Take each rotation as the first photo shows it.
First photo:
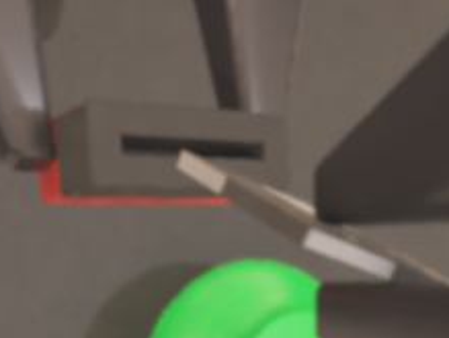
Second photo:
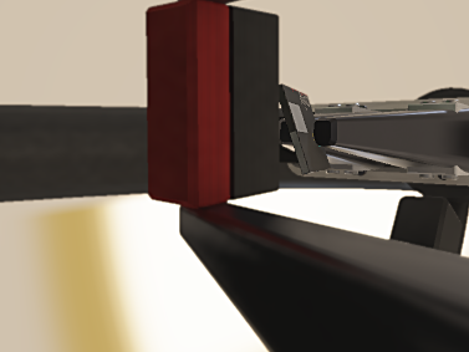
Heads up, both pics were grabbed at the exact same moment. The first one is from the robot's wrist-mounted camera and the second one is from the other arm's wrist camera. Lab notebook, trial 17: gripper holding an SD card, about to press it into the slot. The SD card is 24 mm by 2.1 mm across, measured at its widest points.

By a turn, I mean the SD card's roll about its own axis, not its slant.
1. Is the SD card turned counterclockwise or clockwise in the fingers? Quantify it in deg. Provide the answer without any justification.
18.3° clockwise
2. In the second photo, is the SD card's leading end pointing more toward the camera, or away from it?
toward
